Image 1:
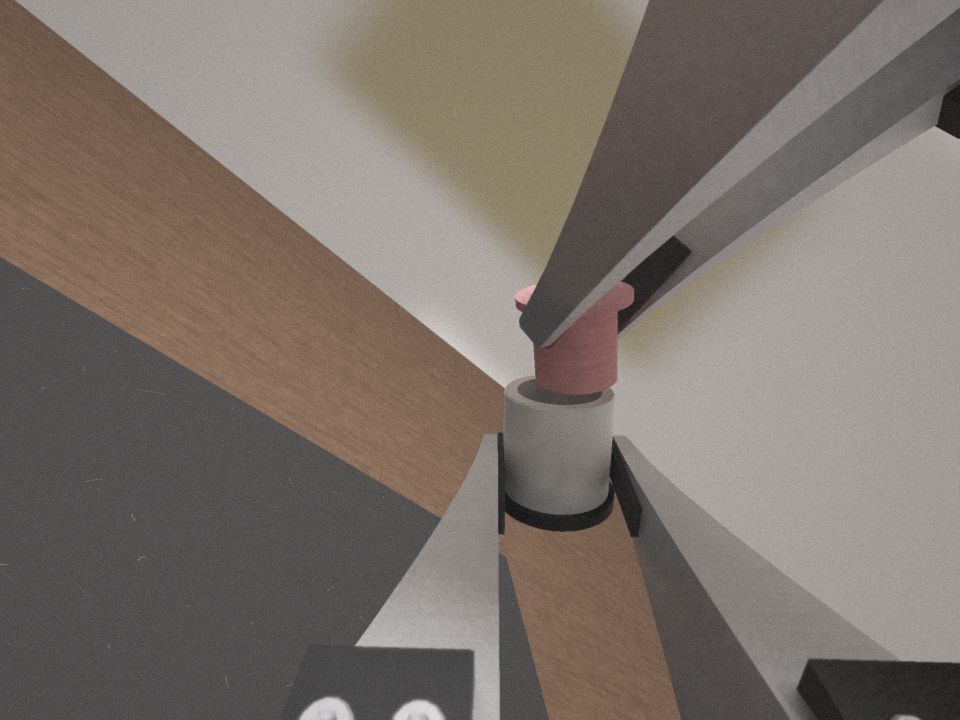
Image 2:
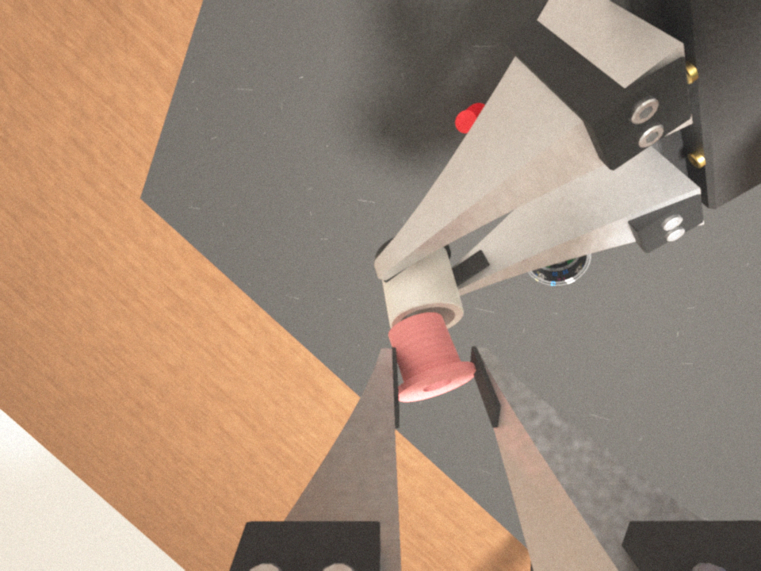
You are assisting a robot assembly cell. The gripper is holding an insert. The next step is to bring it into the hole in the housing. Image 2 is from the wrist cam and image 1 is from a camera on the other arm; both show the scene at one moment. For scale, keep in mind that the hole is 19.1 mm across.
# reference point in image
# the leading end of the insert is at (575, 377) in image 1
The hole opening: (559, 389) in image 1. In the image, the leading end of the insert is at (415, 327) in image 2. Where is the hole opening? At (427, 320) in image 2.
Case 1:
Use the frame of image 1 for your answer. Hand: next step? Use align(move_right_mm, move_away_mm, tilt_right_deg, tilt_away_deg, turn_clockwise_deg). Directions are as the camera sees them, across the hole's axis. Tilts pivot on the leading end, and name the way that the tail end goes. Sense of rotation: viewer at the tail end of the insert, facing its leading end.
align(-3.6, -3.0, 5, 7, 0)
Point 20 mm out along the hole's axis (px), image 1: (562, 302)
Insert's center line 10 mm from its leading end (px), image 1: (574, 336)
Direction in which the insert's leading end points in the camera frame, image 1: [0.10, 0.93, 0.36]
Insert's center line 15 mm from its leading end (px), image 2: (431, 370)
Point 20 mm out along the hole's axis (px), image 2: (440, 379)
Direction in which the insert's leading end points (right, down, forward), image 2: [-0.28, -0.82, 0.49]
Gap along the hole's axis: 2.3 mm
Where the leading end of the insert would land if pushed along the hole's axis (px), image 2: (414, 320)
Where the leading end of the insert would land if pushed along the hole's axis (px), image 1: (575, 386)
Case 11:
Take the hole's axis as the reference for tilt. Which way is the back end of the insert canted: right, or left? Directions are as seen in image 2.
It's canted right.
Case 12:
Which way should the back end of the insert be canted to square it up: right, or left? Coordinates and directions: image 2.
It should be canted left.
